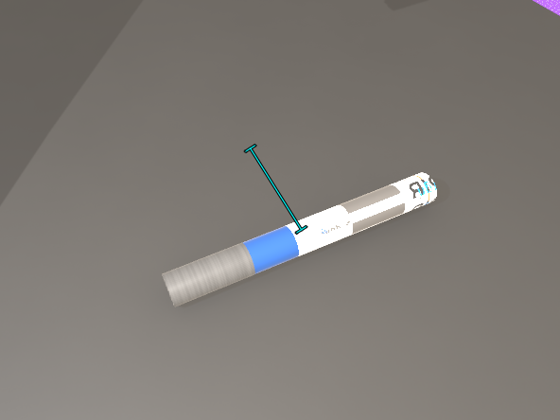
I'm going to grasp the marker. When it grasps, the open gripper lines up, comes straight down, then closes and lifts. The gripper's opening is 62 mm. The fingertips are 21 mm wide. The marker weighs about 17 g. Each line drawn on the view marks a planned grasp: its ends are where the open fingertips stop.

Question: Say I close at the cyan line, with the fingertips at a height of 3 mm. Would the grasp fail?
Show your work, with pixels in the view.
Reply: Open fingertips: (250, 148) and (301, 229)
Way in: a finger hits the marker at (328, 218).
Answer: Yes
